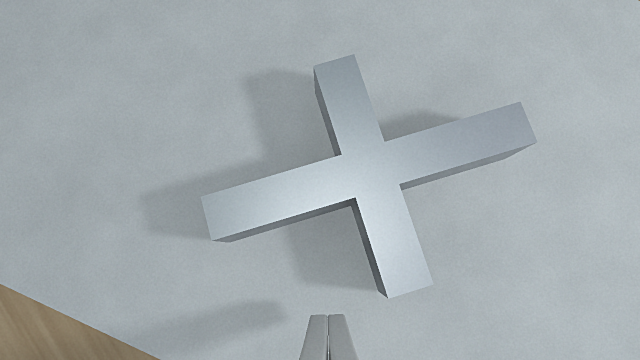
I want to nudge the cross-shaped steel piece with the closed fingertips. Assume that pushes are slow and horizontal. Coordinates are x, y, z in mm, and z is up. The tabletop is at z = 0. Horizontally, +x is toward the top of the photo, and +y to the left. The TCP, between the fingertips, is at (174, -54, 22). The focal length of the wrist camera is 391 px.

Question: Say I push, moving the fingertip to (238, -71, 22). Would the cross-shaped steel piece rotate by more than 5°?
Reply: No
